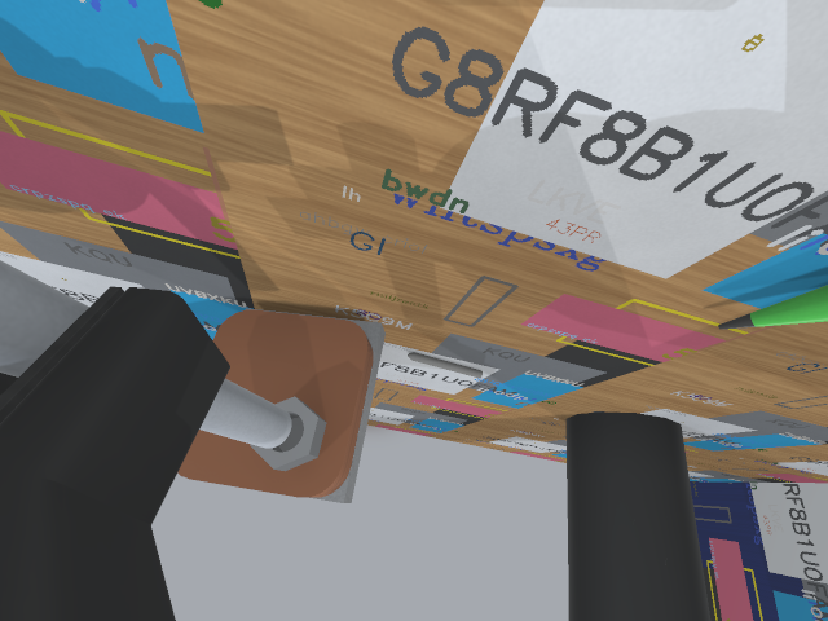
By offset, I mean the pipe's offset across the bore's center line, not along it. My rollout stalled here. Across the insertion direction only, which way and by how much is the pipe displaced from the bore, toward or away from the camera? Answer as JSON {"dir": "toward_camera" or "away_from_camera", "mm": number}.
{"dir": "toward_camera", "mm": 0.9}

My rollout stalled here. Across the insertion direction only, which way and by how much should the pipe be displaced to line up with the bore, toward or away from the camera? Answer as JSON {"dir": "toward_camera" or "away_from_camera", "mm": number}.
{"dir": "away_from_camera", "mm": 0.9}

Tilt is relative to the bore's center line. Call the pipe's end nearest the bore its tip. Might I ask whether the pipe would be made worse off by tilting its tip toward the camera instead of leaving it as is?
Yes

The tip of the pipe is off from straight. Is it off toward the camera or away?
toward

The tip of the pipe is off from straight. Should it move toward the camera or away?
away
